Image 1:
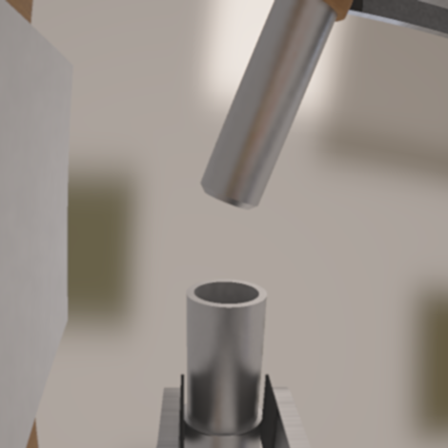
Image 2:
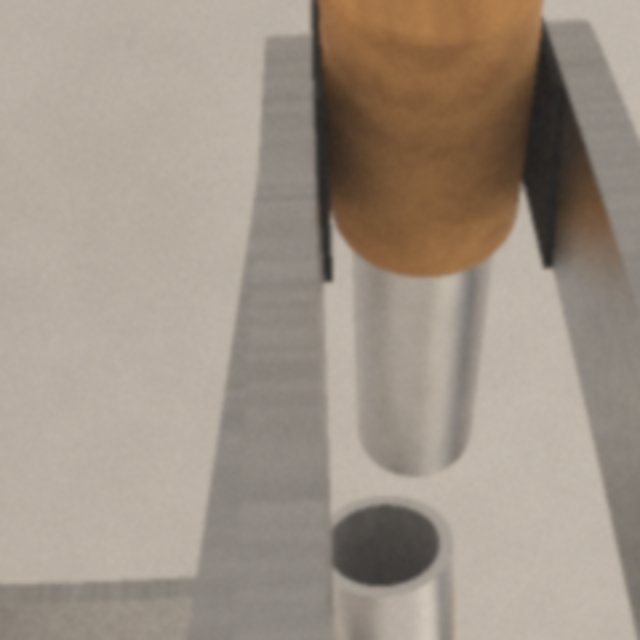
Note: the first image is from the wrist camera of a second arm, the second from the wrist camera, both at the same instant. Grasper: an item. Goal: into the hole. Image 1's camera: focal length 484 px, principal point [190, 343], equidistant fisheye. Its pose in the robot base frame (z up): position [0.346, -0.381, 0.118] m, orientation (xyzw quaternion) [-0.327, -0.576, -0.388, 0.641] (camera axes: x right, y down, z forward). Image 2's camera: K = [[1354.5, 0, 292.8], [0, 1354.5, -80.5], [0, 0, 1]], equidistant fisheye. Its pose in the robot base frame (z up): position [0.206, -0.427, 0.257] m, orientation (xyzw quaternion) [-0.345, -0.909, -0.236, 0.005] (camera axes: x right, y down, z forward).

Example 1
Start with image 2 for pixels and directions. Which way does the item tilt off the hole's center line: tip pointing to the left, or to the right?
left
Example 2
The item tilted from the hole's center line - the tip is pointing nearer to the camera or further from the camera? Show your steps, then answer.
If it were straight, the item would be seen about 46° from end-on
It's seen about 26° from end-on
Its back end leans 46 - 26 = 20° nearer to the camera, so its tip points further from the camera
Answer: further
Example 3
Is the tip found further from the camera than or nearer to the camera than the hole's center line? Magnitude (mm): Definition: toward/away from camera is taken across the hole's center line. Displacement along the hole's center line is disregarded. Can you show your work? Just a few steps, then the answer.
Image 2: tip at [414, 431], hole at [383, 544]
Image 1: tip at [226, 200], hole at [226, 292]
Let g be the gap along the axis, d the offset away from image 2's camera, and s the offset to the right in image 2
s ≈ 5.1 mm
In image 2 it looks 14.7 mm out along the axis: 0.67 g + 0.75 d - 0.01 s = 14.7
In image 1 it looks 22.1 mm out along the axis: 0.94 g + 0.34 s = 22.1
Solving: g = 21.7 mm, d = 0.3 mm
Answer: 0.3 mm further
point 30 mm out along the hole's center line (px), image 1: [229, 168]
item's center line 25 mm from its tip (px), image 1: [265, 104]
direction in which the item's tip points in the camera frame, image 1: [-0.35, 0.84, 0.41]
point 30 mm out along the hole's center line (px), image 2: [371, 390]
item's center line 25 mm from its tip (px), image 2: [418, 337]
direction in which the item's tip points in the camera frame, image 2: [0.05, 0.74, 0.67]
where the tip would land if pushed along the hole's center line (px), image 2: [419, 539]
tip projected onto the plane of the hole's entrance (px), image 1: [224, 285]
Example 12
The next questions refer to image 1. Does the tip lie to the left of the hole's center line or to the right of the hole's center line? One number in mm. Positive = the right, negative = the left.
-0.5
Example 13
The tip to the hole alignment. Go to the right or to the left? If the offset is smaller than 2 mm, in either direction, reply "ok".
ok
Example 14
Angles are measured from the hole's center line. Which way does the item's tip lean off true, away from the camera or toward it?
Toward
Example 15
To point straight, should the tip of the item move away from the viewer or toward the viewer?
away
